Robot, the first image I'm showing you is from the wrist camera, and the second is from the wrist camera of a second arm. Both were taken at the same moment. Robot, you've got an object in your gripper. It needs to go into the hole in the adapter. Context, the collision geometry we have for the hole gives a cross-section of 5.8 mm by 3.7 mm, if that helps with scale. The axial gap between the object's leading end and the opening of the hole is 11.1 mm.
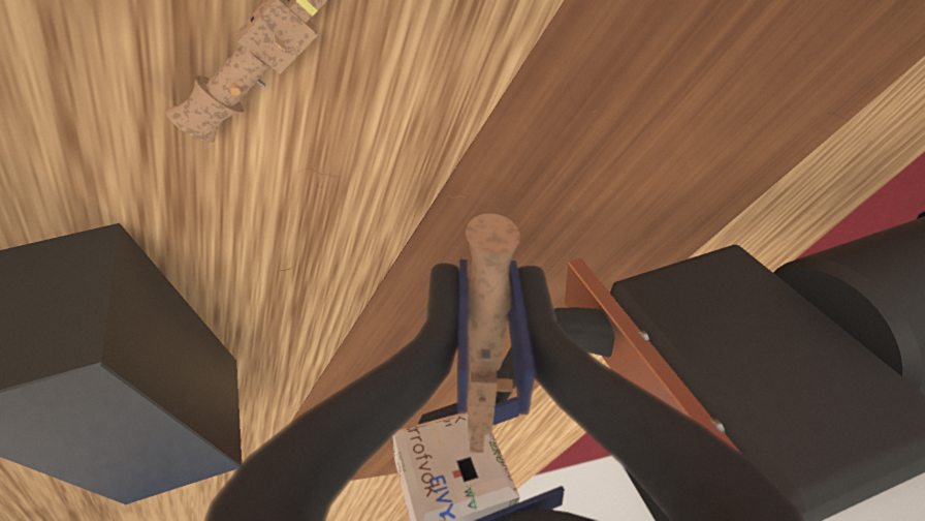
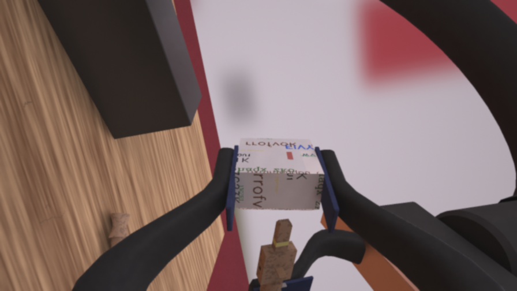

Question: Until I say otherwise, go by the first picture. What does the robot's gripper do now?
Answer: Tilt the object's back end 2° right and 6° closer to the camera, pivoting on its tip. Roll it 19° counterclockwise, as seen from its back end. Move the object 1.3 mm left and 0.7 mm closer to the camera. Then guide it straight in.
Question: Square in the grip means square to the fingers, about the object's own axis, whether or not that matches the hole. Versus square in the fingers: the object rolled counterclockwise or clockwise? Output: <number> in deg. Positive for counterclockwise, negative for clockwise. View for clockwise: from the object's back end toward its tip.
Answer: 0
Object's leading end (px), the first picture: (476, 445)
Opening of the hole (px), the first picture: (467, 469)
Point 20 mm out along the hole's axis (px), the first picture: (473, 426)
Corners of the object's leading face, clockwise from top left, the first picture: (470, 437), (481, 437), (481, 452), (470, 452)
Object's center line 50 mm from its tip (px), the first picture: (488, 283)
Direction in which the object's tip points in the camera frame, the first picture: [-0.03, 0.84, 0.54]
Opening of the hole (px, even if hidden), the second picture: (286, 195)
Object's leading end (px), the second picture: (284, 221)
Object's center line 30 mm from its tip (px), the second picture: (273, 277)
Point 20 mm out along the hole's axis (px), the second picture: (283, 236)
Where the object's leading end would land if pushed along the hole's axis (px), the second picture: (286, 197)
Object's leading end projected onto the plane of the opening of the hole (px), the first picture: (472, 467)
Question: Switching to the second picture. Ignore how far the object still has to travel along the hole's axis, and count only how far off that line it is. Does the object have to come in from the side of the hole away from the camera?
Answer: No
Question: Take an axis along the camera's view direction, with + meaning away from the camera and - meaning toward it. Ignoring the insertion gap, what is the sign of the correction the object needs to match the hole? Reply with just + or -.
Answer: +
